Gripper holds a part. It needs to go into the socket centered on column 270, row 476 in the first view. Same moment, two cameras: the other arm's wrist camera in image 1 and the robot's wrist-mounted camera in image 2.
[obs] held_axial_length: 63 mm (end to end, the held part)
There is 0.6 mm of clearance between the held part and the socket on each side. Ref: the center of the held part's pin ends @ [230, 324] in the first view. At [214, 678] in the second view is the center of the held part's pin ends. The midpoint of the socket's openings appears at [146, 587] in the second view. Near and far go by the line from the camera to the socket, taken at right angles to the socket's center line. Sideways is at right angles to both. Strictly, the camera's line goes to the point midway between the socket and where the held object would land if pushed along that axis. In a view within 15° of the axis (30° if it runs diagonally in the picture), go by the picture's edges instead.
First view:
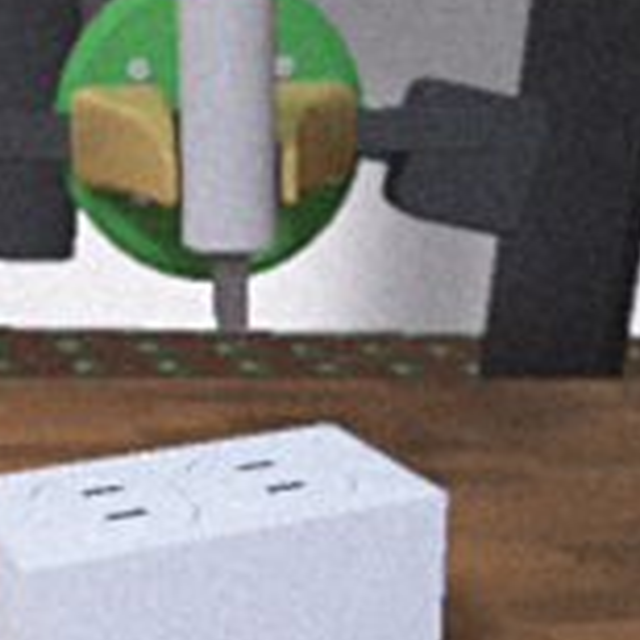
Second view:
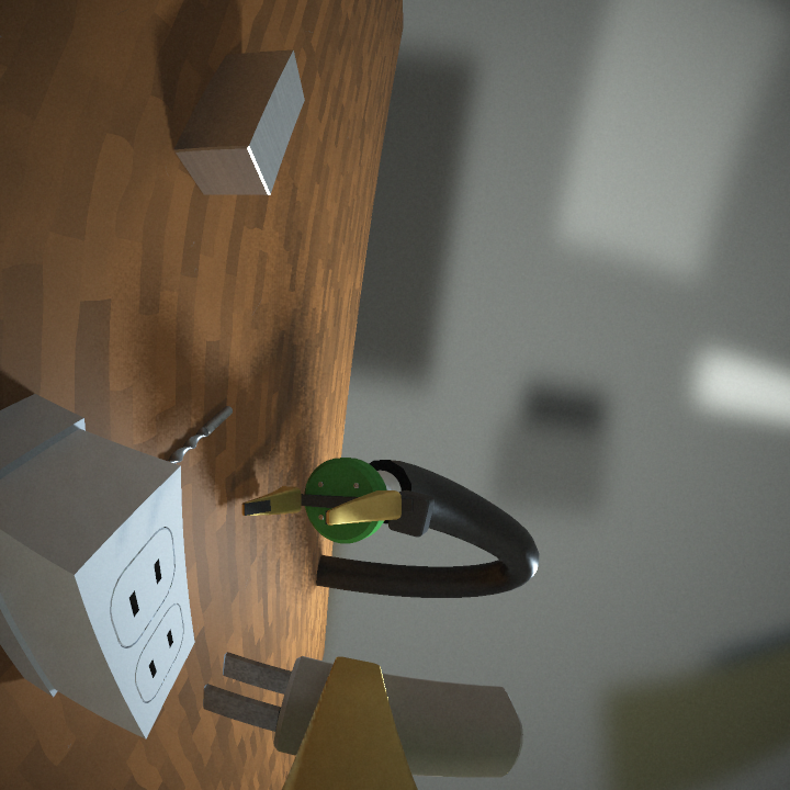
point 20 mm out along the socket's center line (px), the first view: [270, 372]
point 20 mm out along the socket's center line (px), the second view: [218, 615]
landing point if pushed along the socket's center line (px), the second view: [113, 635]
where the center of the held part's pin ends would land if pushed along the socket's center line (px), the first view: [232, 449]
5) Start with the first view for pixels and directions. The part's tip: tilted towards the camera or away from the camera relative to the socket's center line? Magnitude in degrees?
0°
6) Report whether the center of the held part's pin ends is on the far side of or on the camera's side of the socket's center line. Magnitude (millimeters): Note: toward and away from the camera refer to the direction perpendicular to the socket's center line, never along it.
far side, 15.3 mm
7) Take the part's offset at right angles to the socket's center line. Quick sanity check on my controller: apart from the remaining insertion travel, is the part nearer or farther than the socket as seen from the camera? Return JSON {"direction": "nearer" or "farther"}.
{"direction": "farther"}
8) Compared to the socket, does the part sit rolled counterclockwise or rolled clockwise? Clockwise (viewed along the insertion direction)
clockwise
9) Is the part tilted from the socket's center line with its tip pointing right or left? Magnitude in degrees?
0°
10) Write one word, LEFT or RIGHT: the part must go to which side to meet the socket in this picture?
RIGHT
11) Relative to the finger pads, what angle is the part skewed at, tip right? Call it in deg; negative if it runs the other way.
0
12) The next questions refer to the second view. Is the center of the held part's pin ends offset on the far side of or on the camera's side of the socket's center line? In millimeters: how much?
camera's side, 8.6 mm
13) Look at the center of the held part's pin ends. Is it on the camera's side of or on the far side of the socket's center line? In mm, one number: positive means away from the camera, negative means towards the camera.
-8.6
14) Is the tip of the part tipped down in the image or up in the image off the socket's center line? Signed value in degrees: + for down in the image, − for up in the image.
0
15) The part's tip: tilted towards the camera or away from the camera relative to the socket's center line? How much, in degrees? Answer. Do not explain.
0°
